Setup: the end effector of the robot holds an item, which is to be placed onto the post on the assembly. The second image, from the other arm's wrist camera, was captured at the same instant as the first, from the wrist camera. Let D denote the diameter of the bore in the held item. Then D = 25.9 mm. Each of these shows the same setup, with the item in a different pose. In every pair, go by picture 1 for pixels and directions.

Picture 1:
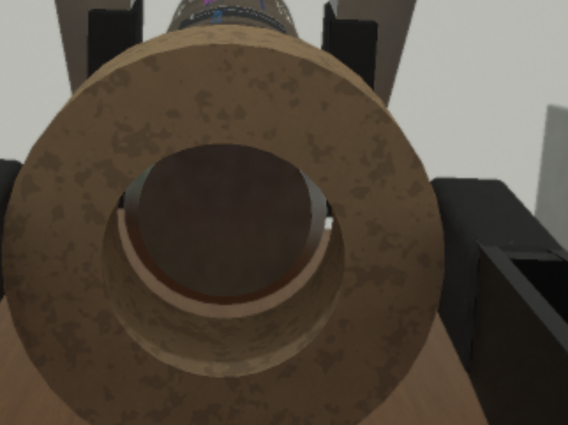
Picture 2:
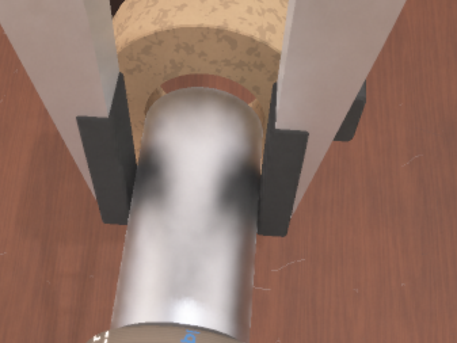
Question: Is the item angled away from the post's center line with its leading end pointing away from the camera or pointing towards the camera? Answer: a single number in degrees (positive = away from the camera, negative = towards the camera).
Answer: 0
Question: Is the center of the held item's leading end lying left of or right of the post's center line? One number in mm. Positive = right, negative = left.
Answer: 0.0
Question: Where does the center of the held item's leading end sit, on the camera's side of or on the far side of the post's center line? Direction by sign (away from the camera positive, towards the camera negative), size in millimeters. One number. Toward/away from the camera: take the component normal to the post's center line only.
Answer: 0.0
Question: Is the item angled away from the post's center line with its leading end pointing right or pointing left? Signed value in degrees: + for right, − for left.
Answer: 0
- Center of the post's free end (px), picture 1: (225, 213)
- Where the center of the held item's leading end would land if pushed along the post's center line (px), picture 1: (225, 213)

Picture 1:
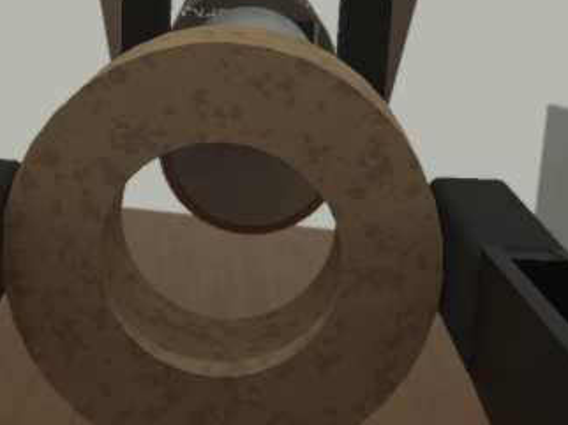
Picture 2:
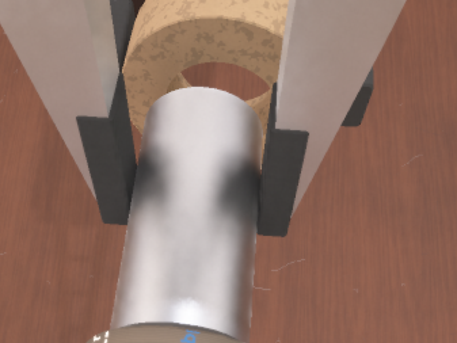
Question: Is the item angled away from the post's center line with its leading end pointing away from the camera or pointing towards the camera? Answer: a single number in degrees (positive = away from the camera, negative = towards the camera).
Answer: 0
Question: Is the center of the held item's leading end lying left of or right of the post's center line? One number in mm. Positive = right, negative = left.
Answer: -3.1
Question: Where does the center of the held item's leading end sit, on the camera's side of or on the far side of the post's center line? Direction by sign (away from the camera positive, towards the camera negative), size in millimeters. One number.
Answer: +5.7
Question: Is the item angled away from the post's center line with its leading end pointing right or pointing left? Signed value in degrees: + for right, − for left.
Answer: +3
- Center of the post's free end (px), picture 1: (252, 147)
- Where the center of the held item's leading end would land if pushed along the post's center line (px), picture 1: (229, 190)

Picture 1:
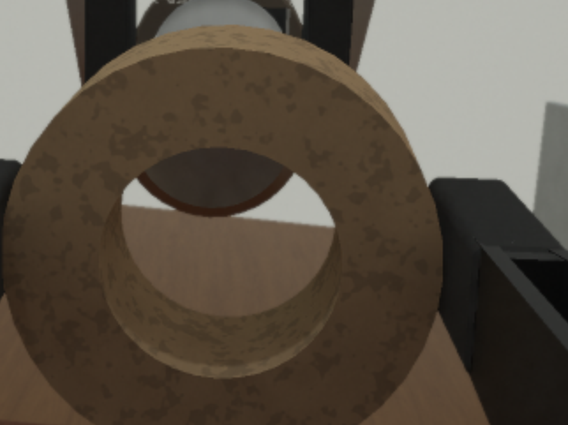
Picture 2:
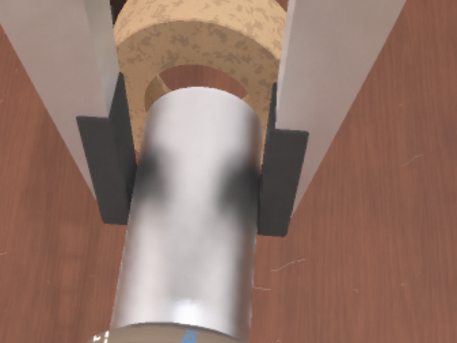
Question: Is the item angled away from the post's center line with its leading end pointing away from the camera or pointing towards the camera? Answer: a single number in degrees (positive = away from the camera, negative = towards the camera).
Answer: -2
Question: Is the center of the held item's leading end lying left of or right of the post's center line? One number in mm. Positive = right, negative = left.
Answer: +2.6
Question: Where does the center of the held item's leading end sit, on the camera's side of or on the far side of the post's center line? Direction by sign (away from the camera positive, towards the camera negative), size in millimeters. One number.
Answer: +7.7
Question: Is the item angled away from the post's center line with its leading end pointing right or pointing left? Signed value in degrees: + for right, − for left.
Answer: +3
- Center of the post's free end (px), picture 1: (212, 130)
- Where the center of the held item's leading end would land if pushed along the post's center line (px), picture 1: (228, 187)
